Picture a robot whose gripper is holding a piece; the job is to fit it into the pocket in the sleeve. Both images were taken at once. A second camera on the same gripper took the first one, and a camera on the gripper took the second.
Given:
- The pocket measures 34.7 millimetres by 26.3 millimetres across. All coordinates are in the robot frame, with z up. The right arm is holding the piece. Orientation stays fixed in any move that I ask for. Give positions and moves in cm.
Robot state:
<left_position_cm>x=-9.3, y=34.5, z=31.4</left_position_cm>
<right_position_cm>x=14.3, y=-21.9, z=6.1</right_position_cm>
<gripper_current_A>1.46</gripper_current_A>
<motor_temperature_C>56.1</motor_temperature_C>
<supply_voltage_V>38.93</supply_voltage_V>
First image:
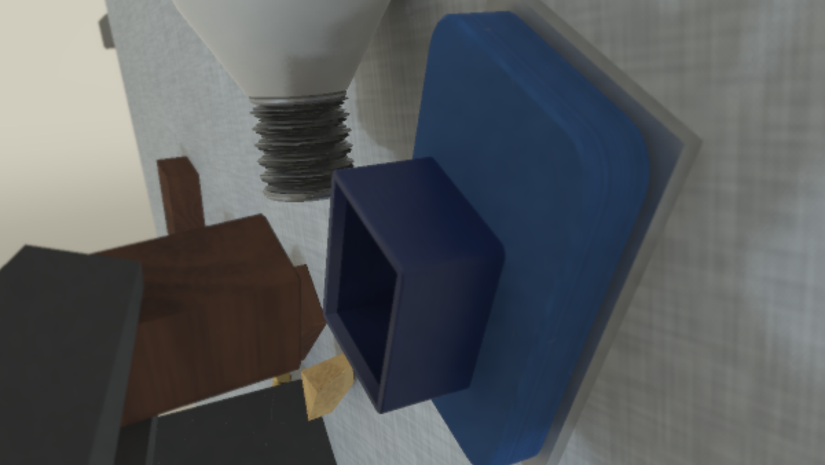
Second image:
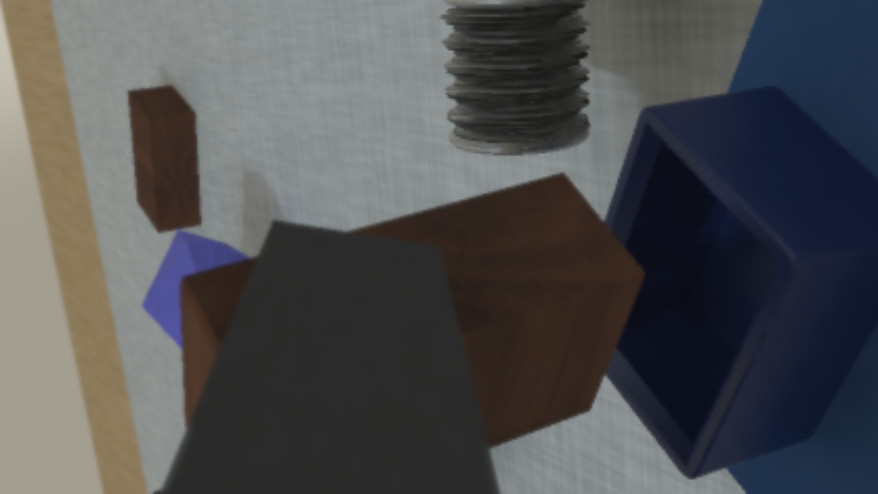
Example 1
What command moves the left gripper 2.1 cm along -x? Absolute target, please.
x=-11.4, y=34.5, z=31.4
